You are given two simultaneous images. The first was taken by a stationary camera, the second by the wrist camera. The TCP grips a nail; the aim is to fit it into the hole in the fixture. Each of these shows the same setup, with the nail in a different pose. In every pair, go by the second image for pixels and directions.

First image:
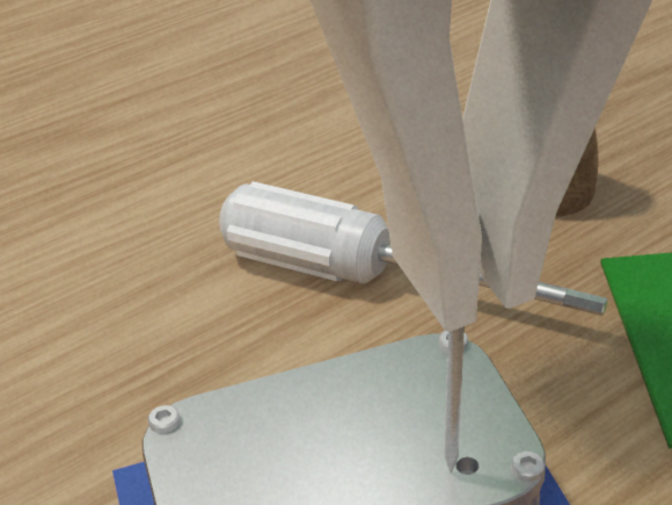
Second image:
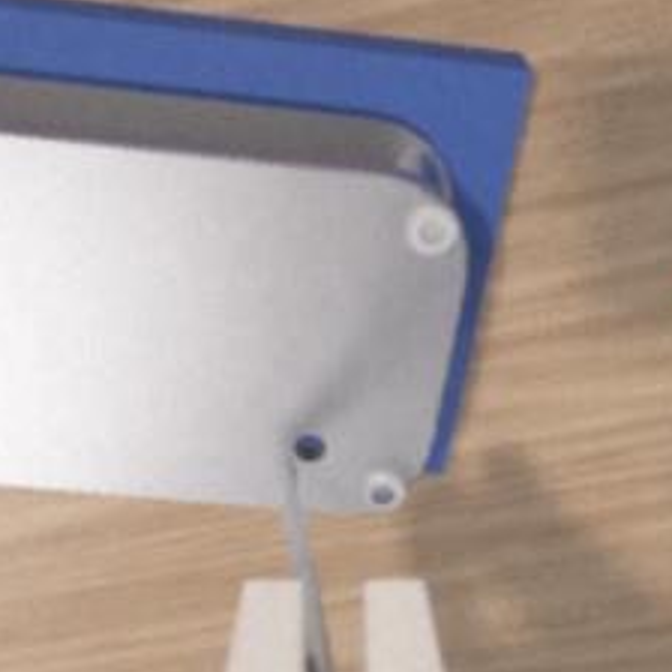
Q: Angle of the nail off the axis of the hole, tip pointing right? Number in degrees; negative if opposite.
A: -5.6
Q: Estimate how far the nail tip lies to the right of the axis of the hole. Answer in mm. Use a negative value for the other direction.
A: -3.5
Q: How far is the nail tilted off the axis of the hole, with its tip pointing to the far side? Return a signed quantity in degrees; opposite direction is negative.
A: +5.5
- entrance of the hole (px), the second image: (309, 448)

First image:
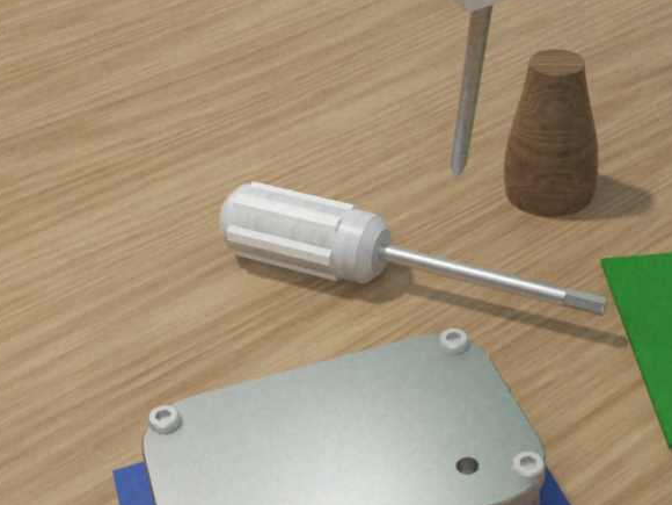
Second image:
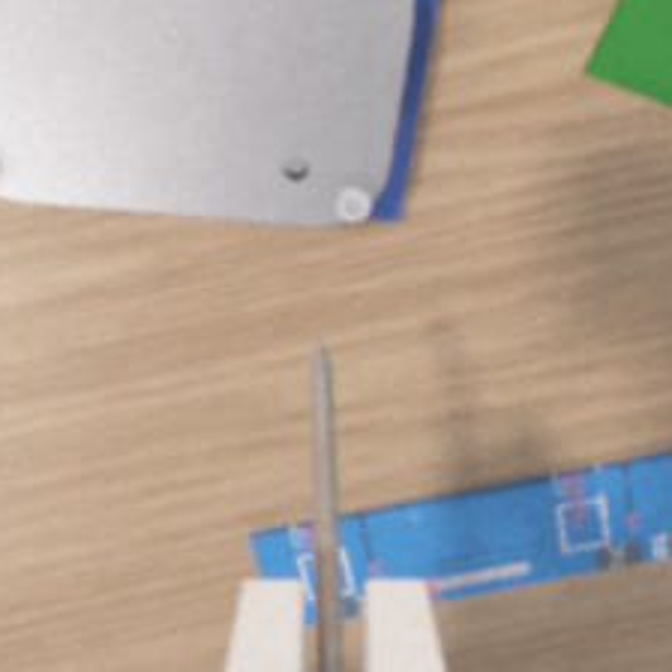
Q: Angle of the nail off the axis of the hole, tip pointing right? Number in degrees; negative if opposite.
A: +4.0
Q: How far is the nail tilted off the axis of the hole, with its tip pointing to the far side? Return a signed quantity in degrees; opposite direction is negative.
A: -16.9
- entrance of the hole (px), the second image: (296, 168)

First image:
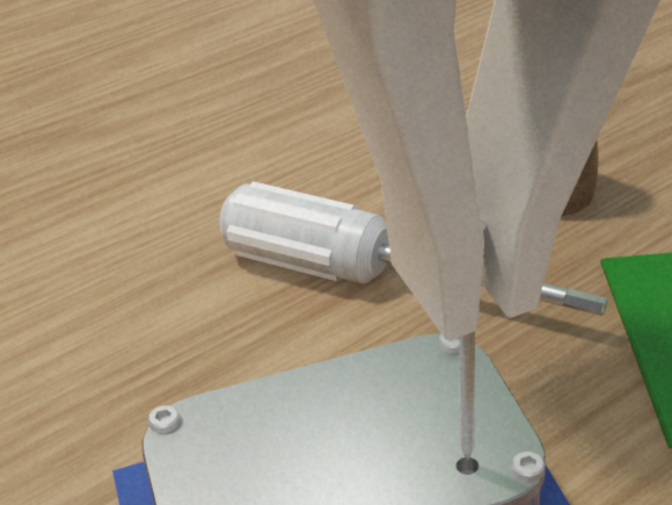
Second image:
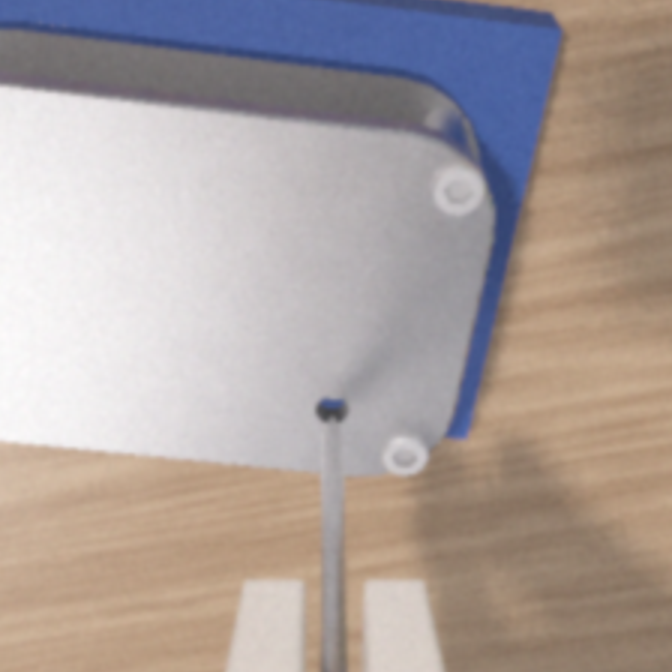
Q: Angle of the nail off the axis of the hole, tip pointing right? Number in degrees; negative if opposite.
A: 0.0
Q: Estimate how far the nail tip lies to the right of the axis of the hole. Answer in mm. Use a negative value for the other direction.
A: 0.0
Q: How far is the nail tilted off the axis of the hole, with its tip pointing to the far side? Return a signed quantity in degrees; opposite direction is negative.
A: 0.0
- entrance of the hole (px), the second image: (332, 410)

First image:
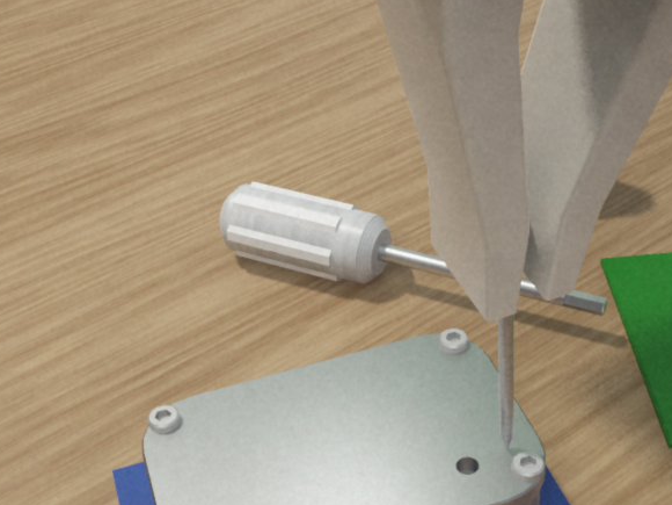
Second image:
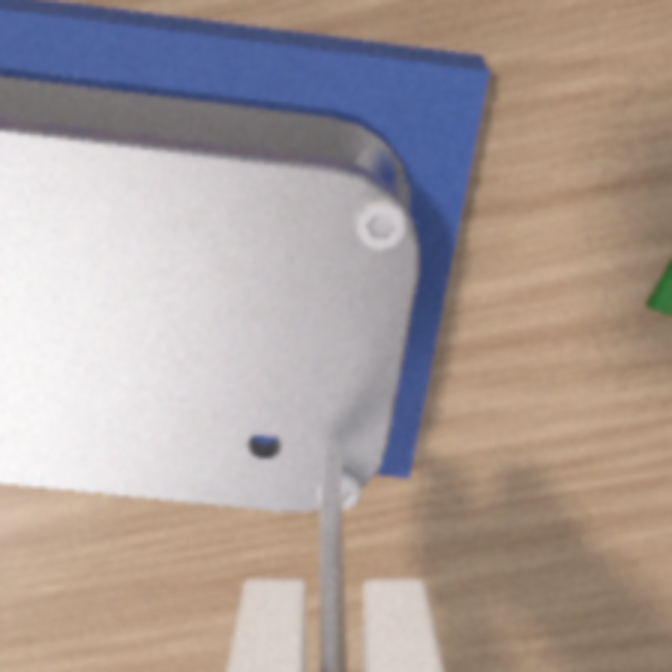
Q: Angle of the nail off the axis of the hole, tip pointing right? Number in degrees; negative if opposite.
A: 0.0
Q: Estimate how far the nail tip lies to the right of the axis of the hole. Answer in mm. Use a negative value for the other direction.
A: +8.4
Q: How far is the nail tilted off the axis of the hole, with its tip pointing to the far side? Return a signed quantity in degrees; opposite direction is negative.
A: +3.4
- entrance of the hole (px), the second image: (264, 445)

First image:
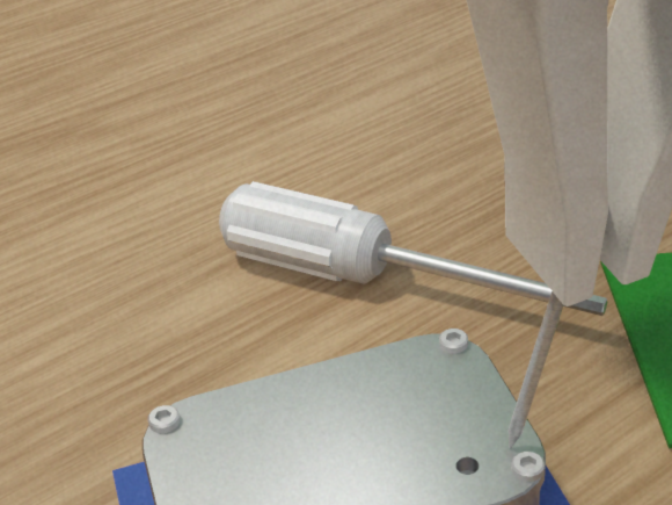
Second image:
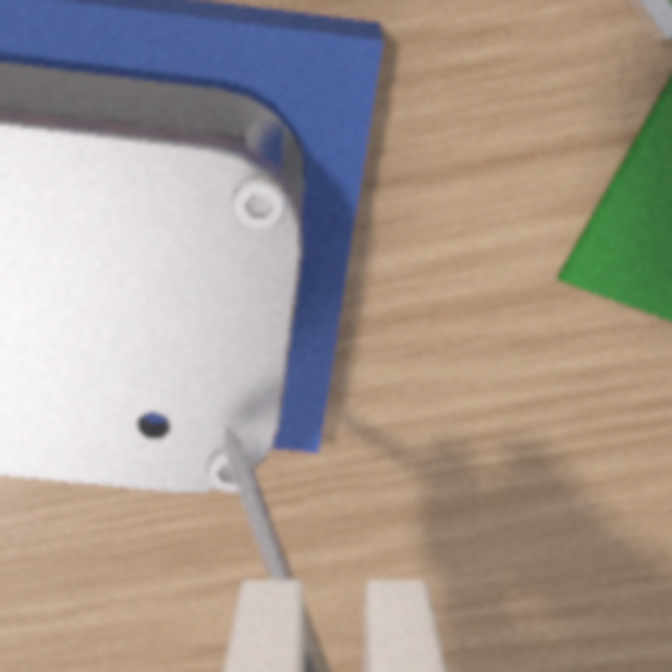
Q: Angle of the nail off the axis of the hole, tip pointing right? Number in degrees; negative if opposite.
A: -15.2
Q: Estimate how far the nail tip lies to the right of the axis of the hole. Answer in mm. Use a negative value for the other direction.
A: +8.9
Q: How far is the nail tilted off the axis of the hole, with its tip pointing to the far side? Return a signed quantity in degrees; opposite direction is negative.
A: +4.1
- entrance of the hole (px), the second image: (153, 425)
